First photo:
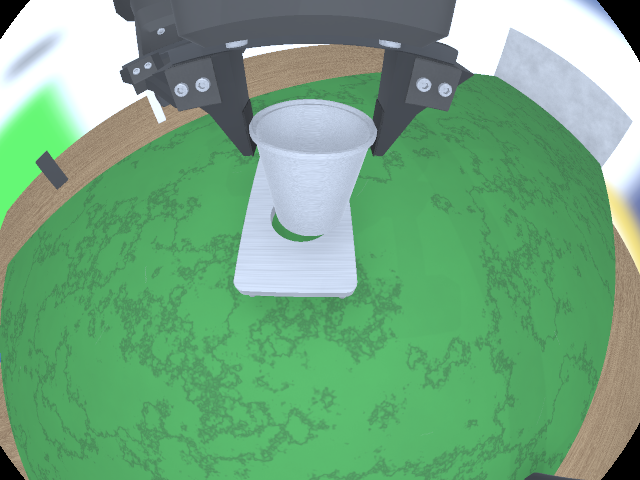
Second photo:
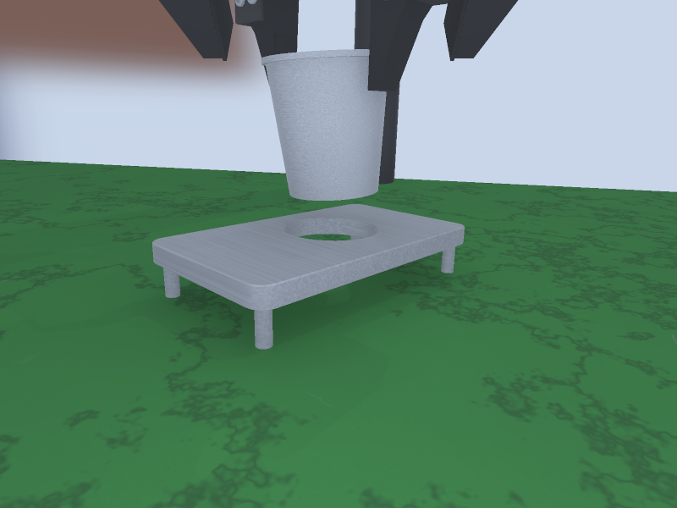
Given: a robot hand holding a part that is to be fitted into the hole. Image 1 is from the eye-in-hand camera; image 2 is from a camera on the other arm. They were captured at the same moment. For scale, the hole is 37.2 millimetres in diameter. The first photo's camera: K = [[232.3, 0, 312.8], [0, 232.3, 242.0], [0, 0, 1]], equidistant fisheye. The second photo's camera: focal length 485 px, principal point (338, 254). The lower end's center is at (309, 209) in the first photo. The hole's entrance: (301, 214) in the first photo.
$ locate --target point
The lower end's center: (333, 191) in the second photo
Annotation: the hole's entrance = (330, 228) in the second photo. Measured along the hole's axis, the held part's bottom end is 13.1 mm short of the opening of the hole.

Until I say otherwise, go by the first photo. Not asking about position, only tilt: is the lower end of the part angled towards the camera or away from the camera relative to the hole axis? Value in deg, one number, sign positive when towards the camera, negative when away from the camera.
4
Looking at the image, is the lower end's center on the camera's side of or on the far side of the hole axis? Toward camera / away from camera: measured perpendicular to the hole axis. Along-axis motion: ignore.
Camera's side
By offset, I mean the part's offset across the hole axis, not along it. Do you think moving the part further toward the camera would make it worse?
Yes
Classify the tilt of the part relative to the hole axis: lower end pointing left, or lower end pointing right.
Left
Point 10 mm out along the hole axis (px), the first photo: (301, 203)
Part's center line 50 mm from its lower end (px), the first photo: (313, 120)
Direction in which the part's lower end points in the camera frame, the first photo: [-0.04, 0.57, 0.82]
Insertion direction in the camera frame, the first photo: [0.00, 0.51, 0.86]
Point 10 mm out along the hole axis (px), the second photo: (331, 202)
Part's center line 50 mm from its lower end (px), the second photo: (327, 56)
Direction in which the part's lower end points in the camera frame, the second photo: [0.05, 0.95, 0.31]
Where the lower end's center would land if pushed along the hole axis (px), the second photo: (333, 223)
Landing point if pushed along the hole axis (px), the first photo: (310, 223)
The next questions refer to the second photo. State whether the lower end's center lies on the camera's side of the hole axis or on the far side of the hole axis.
Far side
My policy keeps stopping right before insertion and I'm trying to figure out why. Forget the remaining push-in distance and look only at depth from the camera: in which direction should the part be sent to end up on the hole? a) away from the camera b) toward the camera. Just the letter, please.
b
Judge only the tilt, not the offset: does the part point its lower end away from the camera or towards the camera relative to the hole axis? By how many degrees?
Away, 1°
